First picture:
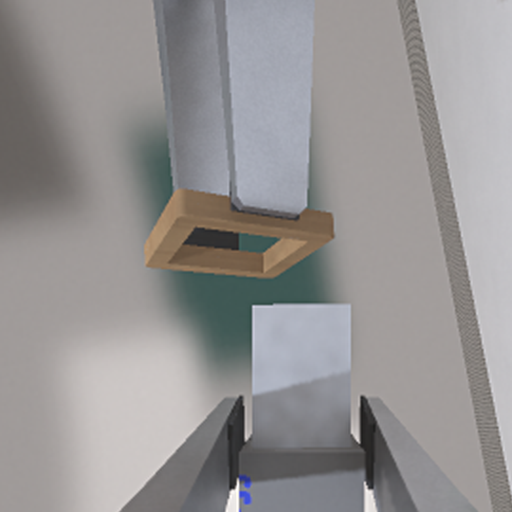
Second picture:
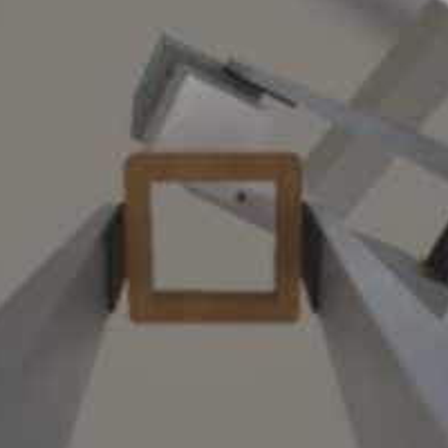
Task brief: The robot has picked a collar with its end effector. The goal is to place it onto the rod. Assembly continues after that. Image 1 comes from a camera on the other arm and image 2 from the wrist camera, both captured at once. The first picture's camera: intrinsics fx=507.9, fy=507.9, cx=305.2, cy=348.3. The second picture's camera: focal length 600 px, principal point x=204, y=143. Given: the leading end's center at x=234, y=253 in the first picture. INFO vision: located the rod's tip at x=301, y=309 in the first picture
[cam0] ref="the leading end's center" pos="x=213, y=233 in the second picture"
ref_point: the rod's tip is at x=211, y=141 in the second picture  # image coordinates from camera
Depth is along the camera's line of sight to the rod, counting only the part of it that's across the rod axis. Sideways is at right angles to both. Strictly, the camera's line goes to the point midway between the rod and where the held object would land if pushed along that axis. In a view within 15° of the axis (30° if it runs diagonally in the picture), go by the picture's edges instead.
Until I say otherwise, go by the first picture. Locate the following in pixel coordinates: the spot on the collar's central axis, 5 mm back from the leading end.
x=234, y=235
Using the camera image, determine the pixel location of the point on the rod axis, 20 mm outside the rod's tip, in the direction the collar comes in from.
x=301, y=240
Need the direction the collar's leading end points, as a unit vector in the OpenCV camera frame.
[0.05, 0.99, -0.13]
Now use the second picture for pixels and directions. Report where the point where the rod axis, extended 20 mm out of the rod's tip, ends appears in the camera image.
x=221, y=160
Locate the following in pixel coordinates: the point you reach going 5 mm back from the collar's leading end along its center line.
x=213, y=241
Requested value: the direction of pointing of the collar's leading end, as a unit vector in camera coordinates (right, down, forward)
[0.02, -0.22, 0.98]
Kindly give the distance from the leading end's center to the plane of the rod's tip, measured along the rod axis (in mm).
15 mm
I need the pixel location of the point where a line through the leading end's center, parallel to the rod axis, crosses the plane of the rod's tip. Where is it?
x=207, y=213
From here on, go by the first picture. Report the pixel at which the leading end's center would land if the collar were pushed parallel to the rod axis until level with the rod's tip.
x=234, y=306
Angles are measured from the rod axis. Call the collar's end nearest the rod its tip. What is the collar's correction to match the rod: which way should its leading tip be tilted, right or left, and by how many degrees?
Left, 2 degrees
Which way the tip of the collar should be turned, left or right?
It should be turned to the left.
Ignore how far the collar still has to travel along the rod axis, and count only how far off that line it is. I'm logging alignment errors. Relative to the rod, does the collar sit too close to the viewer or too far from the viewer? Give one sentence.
It sits too close to the viewer.
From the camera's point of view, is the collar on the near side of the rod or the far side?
The near side.
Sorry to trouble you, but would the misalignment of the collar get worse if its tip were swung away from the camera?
No
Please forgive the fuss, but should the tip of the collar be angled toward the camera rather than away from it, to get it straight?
No
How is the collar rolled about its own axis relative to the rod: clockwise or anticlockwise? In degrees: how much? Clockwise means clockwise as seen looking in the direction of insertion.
anticlockwise, 27°
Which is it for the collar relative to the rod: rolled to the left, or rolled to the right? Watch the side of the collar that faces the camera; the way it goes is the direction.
right
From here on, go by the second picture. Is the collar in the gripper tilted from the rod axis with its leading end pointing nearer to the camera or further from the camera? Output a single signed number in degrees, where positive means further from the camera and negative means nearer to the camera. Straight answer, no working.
3
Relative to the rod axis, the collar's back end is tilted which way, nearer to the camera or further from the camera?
nearer
